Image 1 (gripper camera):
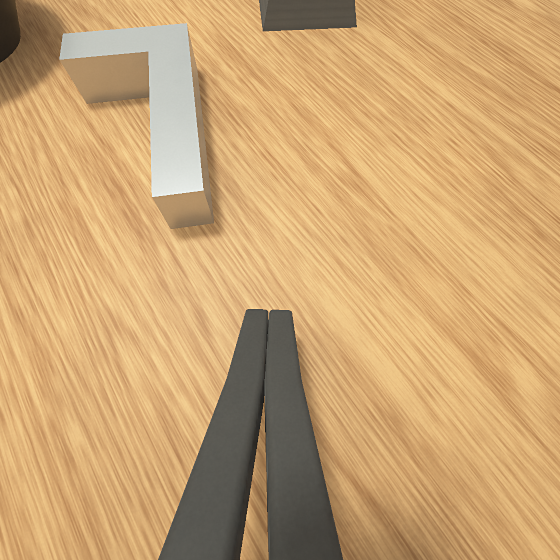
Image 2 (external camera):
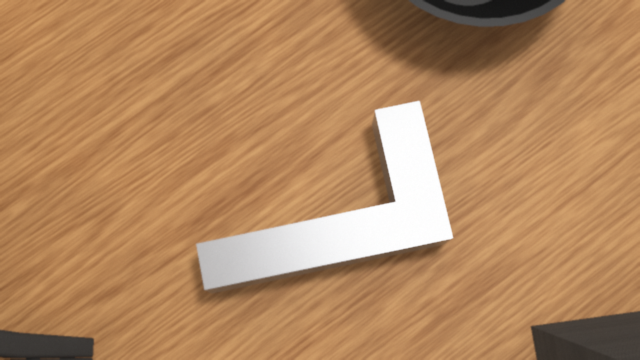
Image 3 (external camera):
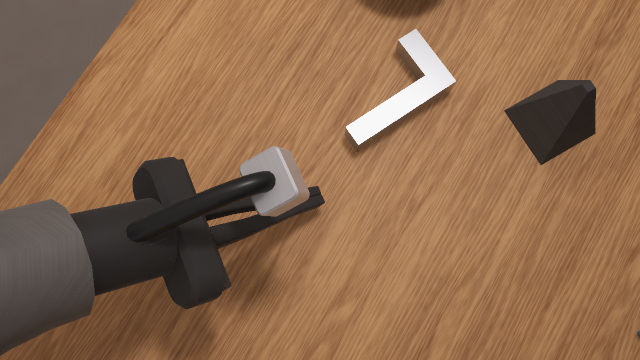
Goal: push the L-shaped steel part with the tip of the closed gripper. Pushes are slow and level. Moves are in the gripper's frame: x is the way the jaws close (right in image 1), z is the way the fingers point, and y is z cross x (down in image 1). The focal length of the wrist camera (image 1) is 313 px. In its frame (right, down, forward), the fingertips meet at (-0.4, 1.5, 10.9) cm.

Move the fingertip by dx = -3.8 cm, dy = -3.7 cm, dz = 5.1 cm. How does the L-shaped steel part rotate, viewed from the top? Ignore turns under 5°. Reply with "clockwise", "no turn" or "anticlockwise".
no turn

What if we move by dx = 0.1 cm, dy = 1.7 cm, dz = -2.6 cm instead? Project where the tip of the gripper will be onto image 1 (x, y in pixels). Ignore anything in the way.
(266, 420)

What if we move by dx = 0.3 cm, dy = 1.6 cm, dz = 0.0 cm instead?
(276, 357)
